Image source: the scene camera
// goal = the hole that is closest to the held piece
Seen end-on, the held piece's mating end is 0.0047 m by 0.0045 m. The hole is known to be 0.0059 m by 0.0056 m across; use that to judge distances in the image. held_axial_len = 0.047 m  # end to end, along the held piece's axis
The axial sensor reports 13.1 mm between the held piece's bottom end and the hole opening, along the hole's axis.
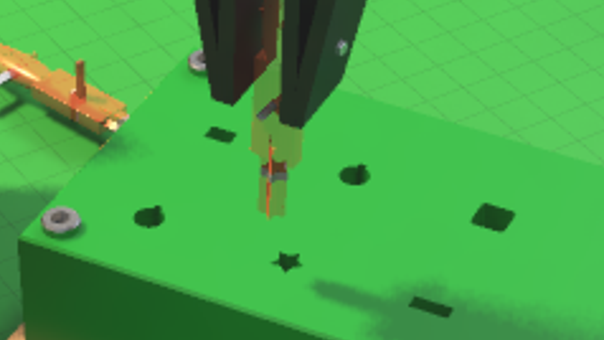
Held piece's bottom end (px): [272, 211]
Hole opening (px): [287, 261]
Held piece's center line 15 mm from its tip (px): [276, 139]
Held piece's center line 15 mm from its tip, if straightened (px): [272, 138]
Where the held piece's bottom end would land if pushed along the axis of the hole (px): [272, 271]
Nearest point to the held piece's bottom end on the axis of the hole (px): [288, 201]
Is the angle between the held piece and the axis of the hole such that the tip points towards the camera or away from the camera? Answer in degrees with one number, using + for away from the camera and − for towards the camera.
1
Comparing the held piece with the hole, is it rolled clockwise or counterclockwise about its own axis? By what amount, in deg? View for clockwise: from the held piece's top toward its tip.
Unclear from this view: probably between 15° clockwise and 19° counterclockwise. I'd look again from closer, or from another side.
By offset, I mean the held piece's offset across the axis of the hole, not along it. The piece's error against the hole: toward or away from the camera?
Toward
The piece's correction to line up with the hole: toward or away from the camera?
Away
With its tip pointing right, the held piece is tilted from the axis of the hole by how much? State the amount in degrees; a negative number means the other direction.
-2
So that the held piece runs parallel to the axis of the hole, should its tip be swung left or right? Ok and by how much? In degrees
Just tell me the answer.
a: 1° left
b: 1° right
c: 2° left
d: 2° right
d
